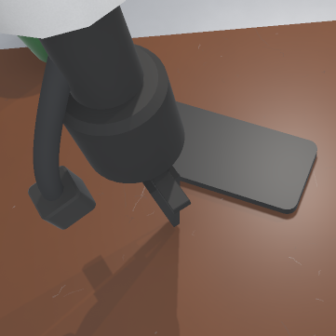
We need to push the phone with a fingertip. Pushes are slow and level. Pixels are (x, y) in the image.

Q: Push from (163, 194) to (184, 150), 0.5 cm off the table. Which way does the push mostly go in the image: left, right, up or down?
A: up

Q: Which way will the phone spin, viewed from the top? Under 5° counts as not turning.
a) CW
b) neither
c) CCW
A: a
